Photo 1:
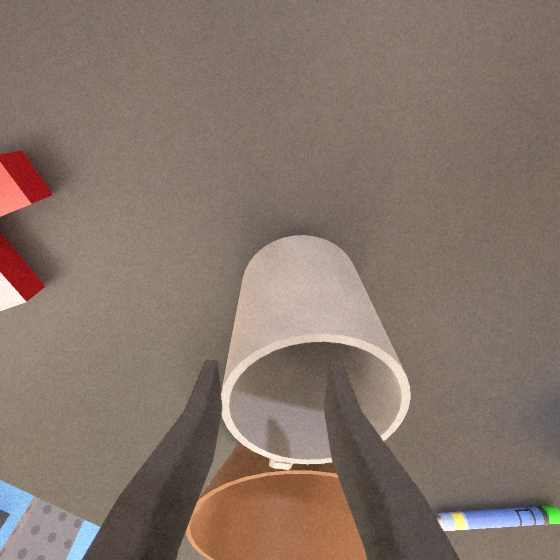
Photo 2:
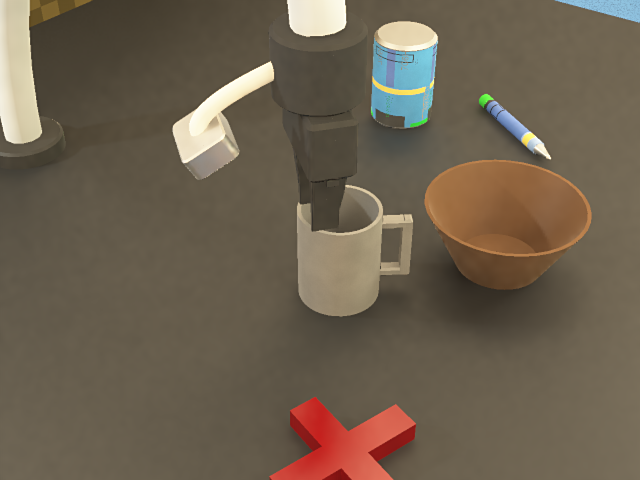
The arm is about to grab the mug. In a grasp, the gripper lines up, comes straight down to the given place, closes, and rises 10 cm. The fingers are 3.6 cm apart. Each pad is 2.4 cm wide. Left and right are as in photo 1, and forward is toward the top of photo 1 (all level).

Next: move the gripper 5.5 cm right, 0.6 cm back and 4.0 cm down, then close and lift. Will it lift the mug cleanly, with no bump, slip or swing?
No

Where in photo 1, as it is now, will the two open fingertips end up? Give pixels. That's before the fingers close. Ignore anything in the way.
(353, 327) and (431, 327)
